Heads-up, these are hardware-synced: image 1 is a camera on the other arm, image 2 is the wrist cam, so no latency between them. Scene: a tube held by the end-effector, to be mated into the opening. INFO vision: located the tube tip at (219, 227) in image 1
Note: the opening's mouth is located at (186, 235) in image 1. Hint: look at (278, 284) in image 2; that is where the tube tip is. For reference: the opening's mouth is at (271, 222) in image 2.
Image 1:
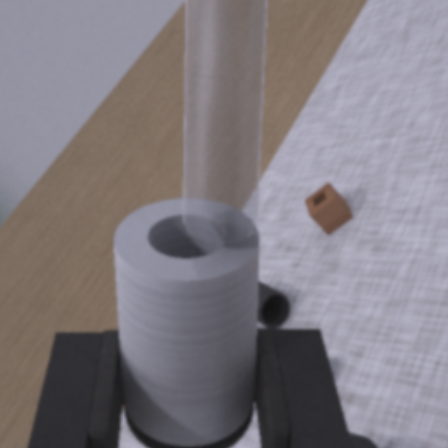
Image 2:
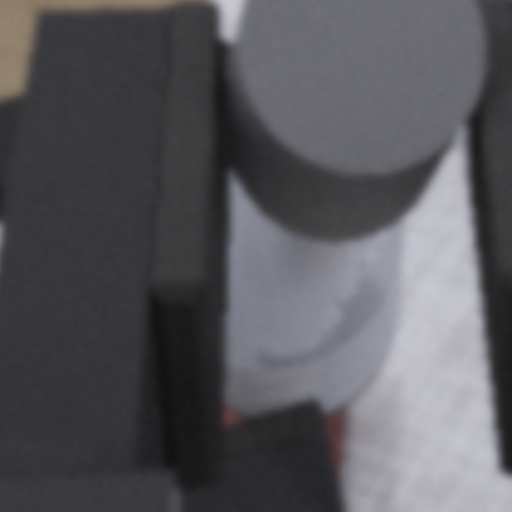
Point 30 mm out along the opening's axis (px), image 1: (183, 20)
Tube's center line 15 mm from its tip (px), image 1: (223, 120)
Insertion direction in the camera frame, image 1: [0.01, 0.94, 0.35]
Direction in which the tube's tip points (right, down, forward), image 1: [-0.01, 0.97, 0.26]
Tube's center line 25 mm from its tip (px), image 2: (305, 205)
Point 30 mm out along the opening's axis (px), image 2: (251, 114)
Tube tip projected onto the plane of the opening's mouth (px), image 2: (279, 287)
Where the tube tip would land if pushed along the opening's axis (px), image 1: (219, 237)
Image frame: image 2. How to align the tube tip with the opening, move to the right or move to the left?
Left
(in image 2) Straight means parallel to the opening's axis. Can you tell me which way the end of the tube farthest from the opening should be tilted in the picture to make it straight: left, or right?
Left
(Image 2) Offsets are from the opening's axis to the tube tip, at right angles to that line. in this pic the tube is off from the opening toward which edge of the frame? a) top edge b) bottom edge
b
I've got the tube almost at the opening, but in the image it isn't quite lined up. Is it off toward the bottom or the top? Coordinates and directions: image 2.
bottom
